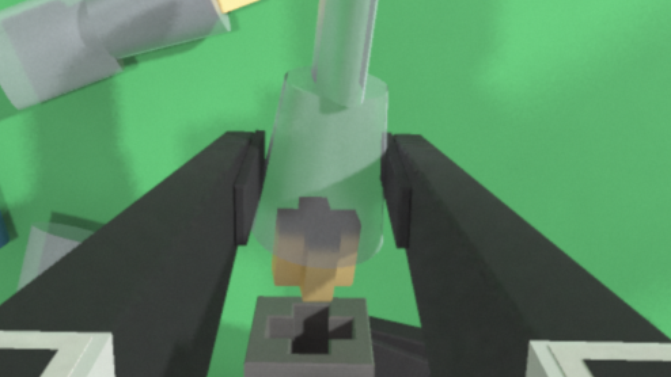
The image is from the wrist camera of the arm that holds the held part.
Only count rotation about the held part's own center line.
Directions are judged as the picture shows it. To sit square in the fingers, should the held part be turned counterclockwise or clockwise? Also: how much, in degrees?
clockwise, 10°
